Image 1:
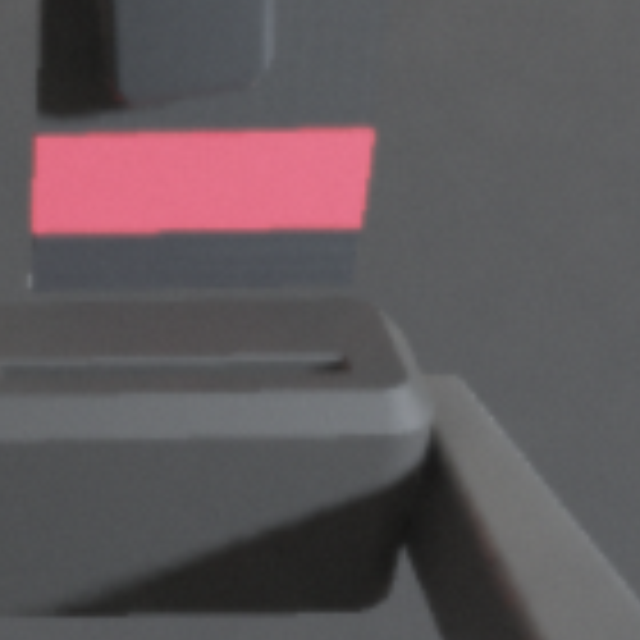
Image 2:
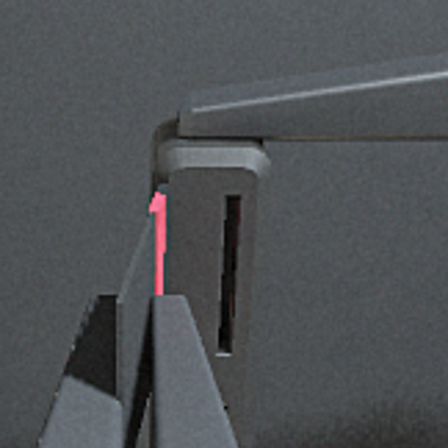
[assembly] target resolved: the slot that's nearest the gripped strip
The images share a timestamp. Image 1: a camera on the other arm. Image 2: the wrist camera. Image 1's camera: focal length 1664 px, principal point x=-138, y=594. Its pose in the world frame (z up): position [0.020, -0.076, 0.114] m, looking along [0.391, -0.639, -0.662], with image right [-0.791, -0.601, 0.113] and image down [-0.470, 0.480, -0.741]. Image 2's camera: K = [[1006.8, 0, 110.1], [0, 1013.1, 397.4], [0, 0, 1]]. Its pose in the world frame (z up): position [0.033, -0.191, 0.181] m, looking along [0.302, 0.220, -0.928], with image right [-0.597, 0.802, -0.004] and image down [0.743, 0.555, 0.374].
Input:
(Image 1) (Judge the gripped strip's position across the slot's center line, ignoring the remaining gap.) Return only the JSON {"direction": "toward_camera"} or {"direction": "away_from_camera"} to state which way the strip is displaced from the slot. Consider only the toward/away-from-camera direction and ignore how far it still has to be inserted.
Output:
{"direction": "away_from_camera"}

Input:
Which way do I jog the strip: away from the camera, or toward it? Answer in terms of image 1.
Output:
toward

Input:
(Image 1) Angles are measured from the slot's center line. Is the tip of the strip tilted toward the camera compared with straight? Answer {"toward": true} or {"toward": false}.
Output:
{"toward": true}

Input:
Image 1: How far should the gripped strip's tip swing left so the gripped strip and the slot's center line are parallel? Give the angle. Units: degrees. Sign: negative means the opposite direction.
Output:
2

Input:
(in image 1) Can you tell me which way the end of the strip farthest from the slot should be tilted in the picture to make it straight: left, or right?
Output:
Right

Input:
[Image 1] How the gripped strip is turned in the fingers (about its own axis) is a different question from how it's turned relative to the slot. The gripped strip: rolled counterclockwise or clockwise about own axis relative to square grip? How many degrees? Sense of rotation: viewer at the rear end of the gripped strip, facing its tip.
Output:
0°
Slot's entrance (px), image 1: x=172, y=365
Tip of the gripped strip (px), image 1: x=190, y=285
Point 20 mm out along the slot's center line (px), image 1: x=209, y=47
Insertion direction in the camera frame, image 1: [0.02, 0.76, 0.65]
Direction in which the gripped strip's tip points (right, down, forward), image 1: [0.02, 0.84, 0.54]
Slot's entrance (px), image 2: x=228, y=278
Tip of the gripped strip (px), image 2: x=162, y=264
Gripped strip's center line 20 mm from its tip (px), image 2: x=140, y=337
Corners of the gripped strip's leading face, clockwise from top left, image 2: x=159, y=182, x=169, y=183, x=165, y=340, x=157, y=339
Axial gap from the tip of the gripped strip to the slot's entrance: 0.8 mm
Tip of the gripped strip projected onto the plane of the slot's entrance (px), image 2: x=162, y=262
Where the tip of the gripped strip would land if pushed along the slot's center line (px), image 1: x=188, y=296
